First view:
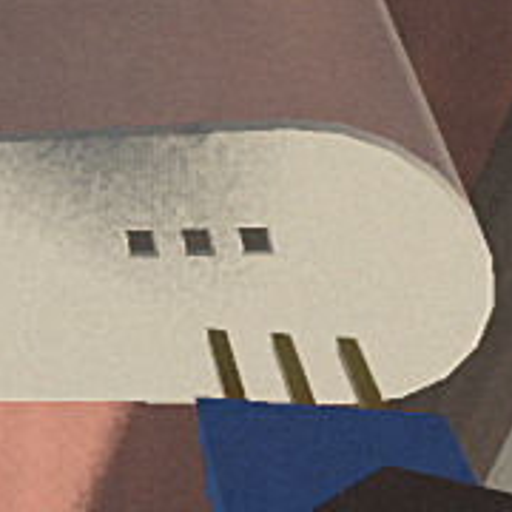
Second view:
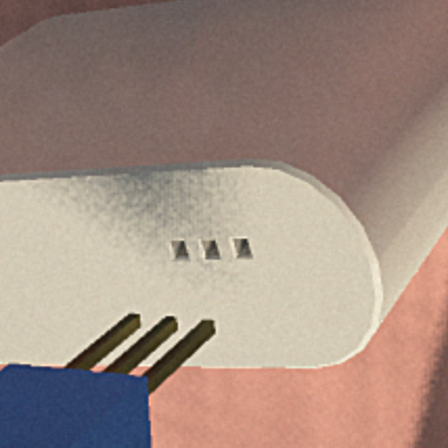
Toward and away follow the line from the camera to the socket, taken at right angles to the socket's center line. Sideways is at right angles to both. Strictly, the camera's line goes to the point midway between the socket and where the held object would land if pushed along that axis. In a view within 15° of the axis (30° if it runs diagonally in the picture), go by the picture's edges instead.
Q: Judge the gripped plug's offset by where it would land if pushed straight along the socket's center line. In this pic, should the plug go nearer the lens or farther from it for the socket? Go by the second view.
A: Farther
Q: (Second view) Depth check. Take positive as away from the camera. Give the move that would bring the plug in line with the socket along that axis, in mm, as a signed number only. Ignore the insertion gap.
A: +2.3
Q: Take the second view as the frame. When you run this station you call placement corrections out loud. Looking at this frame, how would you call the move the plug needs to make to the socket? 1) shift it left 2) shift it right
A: 1
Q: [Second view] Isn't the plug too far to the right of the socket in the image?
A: Yes
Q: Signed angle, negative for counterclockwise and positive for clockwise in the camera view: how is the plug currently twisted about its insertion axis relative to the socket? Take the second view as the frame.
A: 7°
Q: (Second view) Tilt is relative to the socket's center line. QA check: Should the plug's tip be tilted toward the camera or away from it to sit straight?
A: The tip should be tilted 9° toward the camera.
